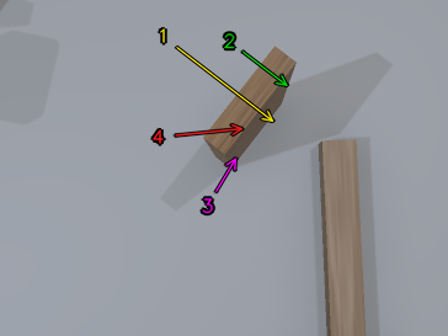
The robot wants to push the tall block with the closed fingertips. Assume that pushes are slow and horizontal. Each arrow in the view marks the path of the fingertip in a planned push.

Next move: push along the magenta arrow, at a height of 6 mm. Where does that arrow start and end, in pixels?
From (216, 191) to (235, 159)

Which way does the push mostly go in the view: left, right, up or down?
up

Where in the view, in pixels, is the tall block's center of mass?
(249, 117)

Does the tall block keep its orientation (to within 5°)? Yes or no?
Yes
